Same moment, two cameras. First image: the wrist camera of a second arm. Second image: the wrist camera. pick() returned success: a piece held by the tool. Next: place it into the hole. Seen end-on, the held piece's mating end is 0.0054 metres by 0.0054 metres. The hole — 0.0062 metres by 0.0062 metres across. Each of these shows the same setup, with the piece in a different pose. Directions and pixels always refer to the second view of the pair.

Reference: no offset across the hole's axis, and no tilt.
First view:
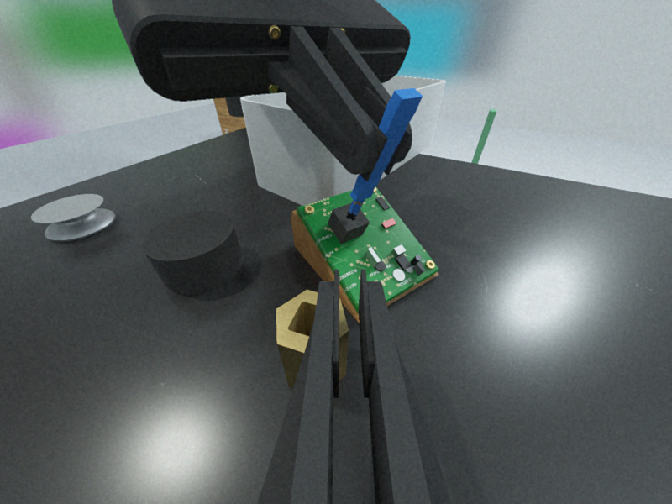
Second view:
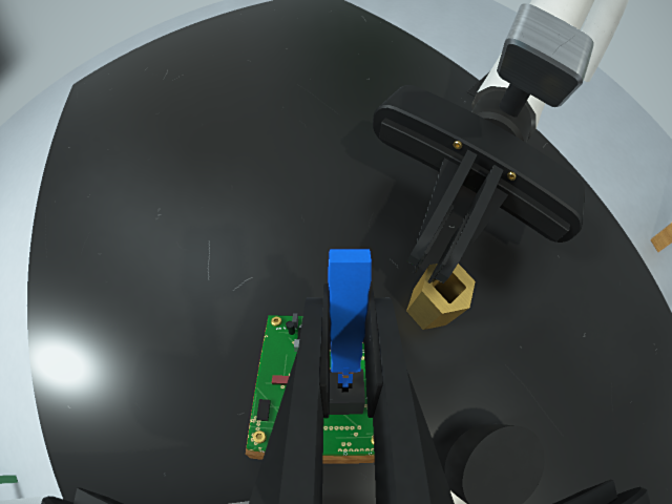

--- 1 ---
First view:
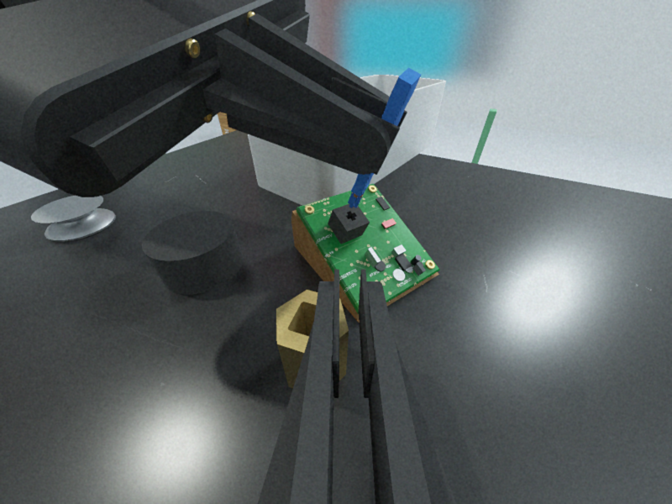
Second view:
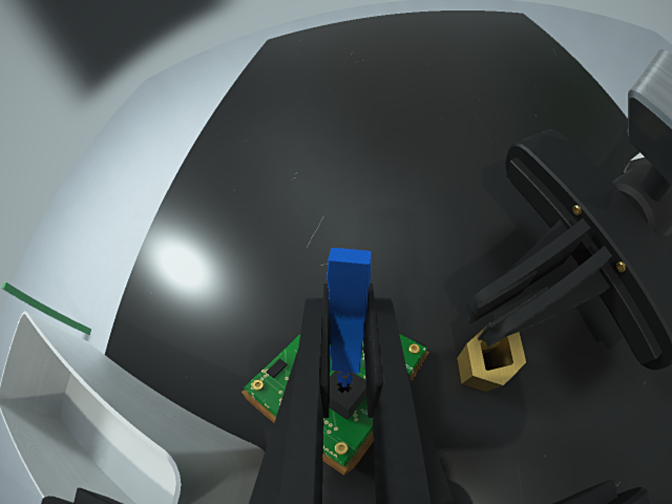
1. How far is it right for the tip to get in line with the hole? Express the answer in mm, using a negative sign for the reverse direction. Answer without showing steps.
0
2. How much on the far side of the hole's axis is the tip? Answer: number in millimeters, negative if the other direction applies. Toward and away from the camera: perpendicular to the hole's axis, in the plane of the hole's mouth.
-2
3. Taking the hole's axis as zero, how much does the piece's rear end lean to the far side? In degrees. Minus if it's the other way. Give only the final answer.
0
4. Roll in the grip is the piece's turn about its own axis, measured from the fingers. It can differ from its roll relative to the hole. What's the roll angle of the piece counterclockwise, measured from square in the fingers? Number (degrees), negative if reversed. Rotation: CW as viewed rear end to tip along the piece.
-8
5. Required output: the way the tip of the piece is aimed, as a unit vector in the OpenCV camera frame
[0.01, 0.77, 0.64]

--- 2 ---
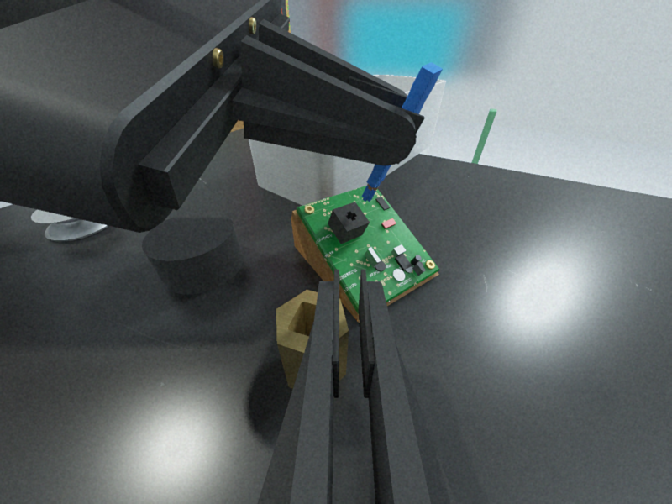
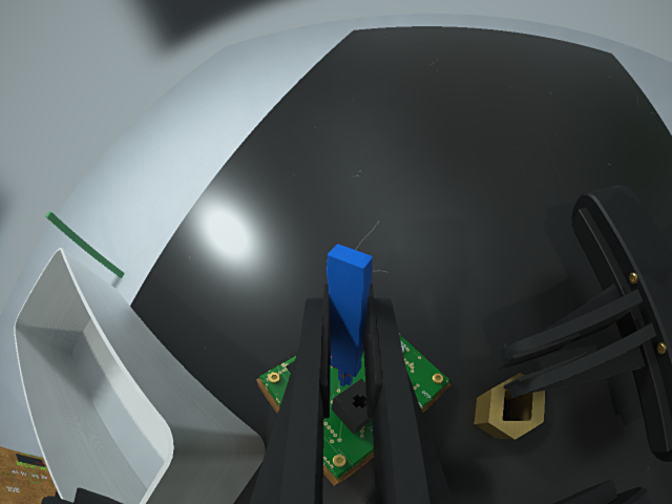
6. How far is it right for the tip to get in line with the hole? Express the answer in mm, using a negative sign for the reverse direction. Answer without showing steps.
8
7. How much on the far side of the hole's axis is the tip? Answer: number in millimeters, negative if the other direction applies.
3
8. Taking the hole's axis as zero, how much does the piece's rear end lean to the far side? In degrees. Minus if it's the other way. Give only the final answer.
0
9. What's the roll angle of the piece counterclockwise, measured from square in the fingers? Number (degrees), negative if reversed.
-30
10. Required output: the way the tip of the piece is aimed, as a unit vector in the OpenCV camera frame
[0.01, 0.77, 0.64]

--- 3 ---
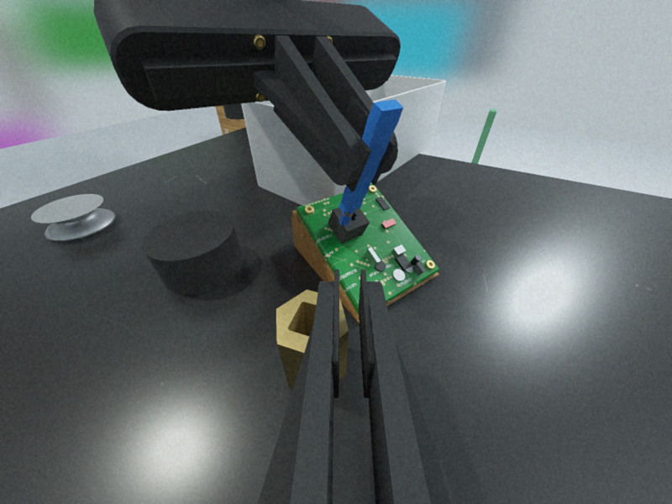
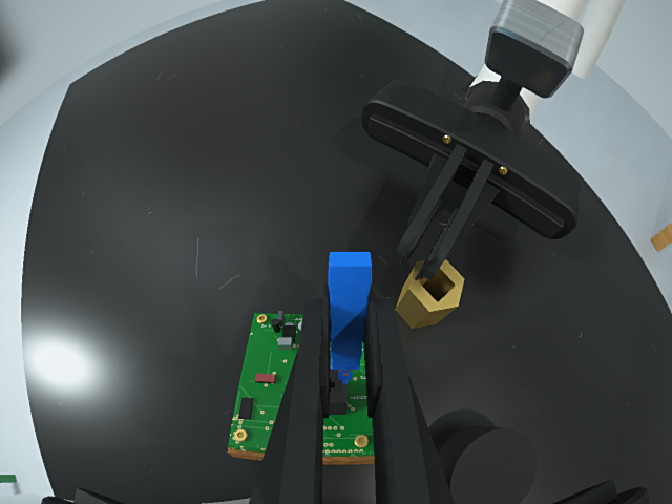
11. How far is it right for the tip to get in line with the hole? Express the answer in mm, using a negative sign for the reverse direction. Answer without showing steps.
-7
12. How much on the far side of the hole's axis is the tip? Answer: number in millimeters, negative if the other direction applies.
3
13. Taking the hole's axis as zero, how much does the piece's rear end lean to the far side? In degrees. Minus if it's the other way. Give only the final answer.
-2
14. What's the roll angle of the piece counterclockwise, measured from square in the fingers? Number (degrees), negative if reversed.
0
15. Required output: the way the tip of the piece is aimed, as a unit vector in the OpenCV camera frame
[0.00, 0.75, 0.67]

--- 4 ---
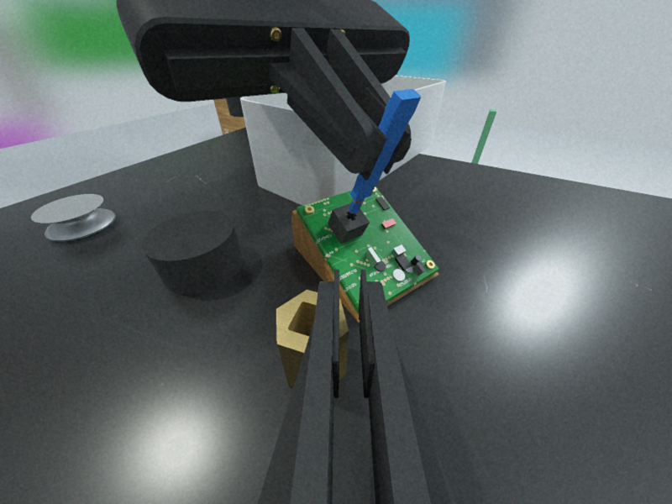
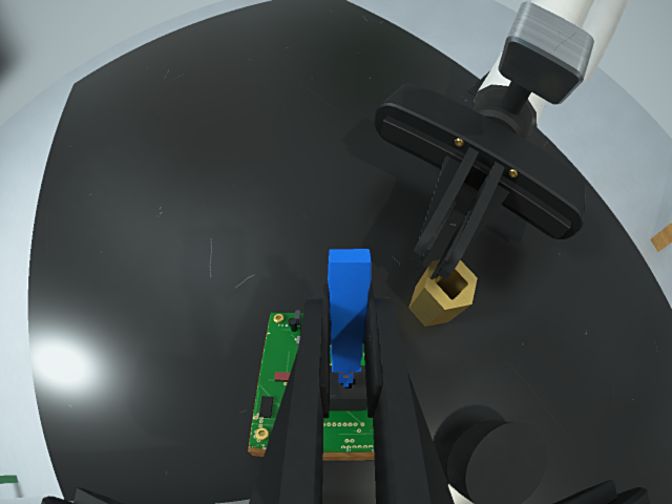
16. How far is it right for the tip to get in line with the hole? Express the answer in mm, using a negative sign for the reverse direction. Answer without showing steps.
1
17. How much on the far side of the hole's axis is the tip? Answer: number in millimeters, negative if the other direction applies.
-1
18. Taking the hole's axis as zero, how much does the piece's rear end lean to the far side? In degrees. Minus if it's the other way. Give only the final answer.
0
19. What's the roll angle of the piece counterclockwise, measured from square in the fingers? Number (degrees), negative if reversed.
0
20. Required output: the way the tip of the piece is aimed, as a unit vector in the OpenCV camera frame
[0.01, 0.77, 0.64]
